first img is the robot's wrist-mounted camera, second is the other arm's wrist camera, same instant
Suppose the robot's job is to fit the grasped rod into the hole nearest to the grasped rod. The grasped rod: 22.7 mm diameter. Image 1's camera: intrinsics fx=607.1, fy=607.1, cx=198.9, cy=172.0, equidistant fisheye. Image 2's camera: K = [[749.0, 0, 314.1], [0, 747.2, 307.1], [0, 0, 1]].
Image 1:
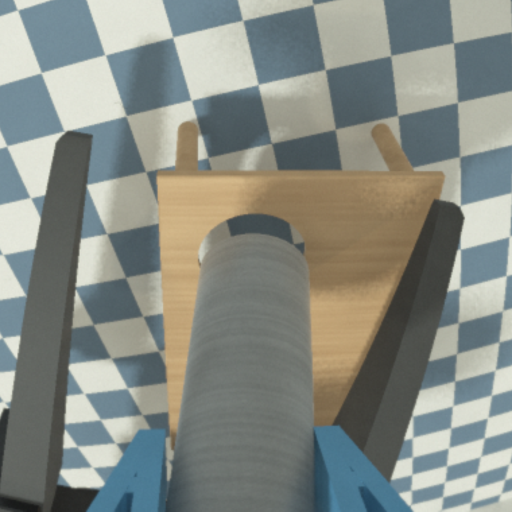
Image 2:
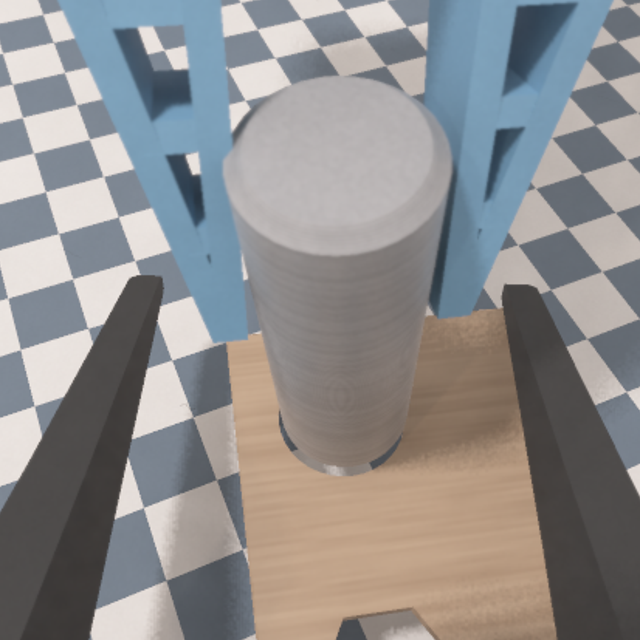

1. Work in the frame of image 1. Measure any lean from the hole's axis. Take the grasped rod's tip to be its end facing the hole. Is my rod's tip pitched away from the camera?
No.
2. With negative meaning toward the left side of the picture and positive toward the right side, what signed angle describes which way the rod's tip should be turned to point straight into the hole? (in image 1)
-6°
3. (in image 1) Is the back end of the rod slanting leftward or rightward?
It slants leftward.
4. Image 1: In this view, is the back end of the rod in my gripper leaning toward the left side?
Yes
